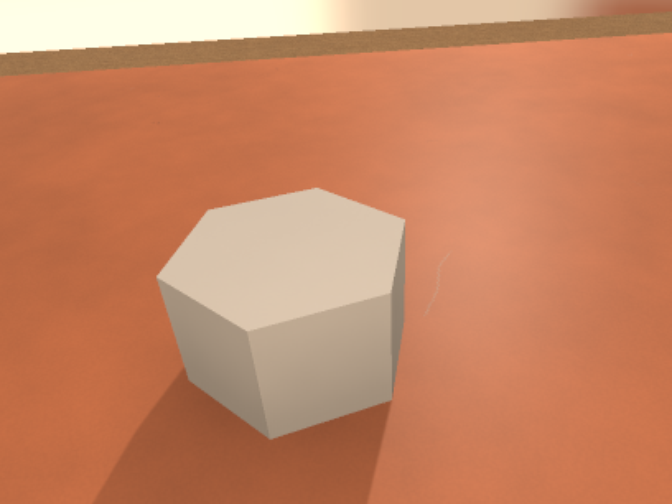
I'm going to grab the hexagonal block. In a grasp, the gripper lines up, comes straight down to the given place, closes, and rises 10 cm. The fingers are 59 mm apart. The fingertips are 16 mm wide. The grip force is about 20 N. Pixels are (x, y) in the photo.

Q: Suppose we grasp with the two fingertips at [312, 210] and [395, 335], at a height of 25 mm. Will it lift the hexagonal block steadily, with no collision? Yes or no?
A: Yes
